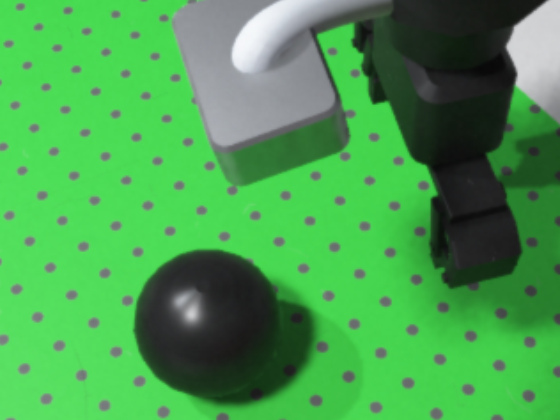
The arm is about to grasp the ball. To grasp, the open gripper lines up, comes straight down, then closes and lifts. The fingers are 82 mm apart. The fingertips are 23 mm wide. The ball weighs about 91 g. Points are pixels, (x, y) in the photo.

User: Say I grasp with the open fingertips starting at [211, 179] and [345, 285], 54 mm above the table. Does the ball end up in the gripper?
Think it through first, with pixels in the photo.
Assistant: Way in: clear.
Between the pads: nothing. They close 9 mm to the side of it.
Answer: No
